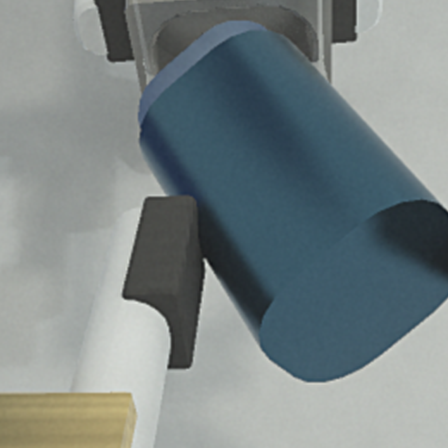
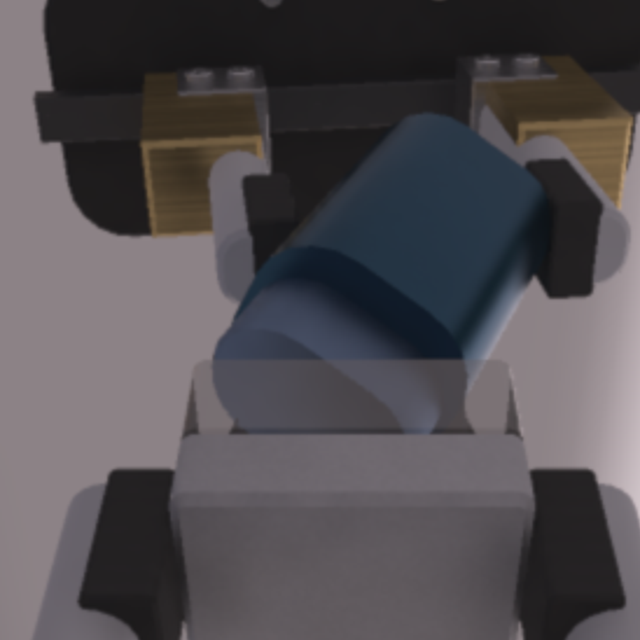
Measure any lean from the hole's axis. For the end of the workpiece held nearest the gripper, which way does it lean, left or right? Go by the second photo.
right
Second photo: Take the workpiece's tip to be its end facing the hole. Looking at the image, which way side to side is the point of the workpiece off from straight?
Left
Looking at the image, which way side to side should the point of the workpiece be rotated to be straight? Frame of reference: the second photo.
Right
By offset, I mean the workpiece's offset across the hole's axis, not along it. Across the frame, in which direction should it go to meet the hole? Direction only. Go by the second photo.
right
